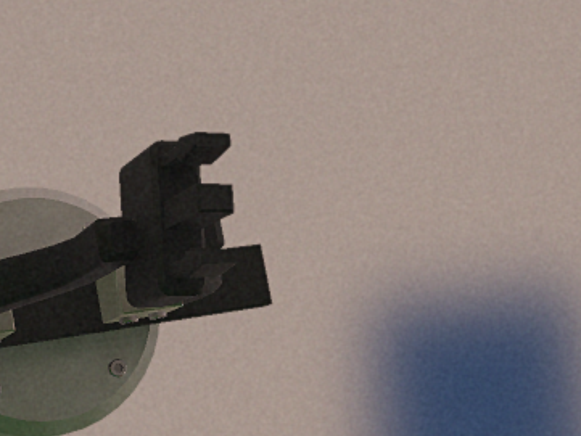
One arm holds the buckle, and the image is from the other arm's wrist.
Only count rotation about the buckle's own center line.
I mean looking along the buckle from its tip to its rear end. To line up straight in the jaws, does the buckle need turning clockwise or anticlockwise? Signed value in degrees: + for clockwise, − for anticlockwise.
-7
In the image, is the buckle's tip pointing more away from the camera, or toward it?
toward
